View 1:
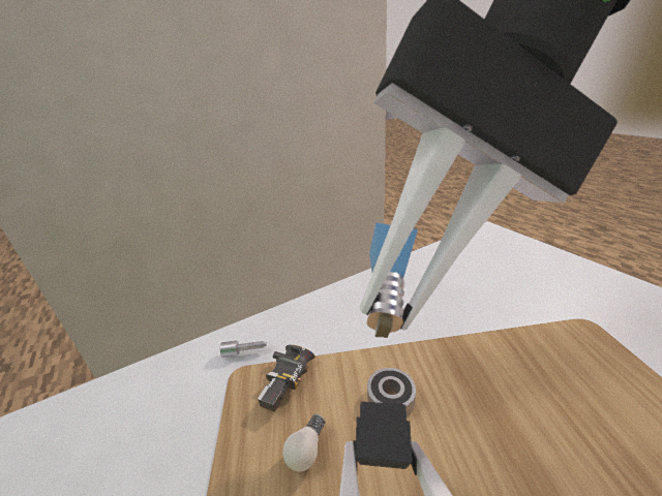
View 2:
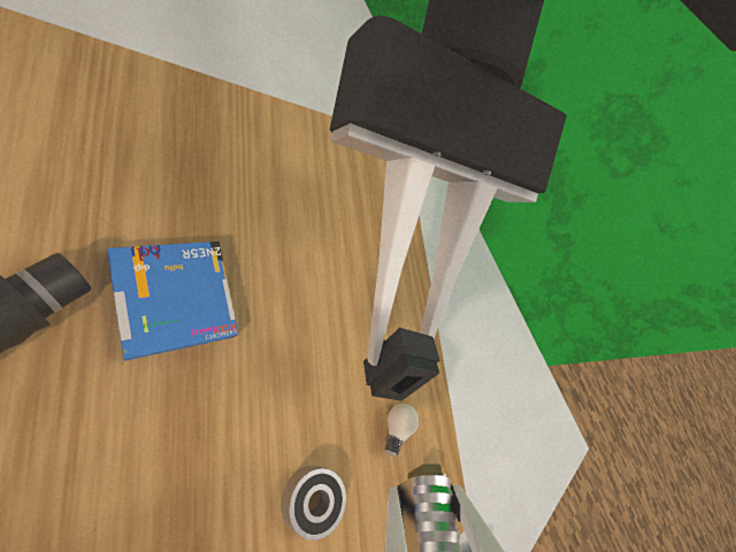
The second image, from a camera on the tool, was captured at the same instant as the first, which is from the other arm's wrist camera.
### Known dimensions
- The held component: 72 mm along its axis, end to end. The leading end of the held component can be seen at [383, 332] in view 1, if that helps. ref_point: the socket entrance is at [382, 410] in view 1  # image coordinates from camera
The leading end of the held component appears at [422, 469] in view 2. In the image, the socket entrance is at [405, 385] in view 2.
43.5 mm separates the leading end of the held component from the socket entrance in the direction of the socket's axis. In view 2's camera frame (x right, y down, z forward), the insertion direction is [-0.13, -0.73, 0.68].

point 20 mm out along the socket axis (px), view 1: [382, 371]
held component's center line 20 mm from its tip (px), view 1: [386, 303]
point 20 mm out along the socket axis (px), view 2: [412, 421]
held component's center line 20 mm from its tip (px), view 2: [428, 519]
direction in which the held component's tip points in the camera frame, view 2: [-0.02, -0.72, 0.70]
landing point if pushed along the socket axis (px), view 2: [404, 384]
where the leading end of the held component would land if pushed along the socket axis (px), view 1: [383, 410]
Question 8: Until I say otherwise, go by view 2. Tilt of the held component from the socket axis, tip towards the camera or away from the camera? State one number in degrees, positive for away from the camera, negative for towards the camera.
2
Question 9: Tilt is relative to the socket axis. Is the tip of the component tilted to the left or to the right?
The tip is tilted to the right.
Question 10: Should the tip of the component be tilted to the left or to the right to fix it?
The tip should be tilted to the left.
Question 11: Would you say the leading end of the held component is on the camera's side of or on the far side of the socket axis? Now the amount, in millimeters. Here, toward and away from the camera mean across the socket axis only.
1 mm to the camera's side
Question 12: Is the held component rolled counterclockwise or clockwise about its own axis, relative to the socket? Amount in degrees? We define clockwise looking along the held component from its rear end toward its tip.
9 deg counterclockwise
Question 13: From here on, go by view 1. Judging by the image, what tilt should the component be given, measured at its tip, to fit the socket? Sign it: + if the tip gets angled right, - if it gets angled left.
6°
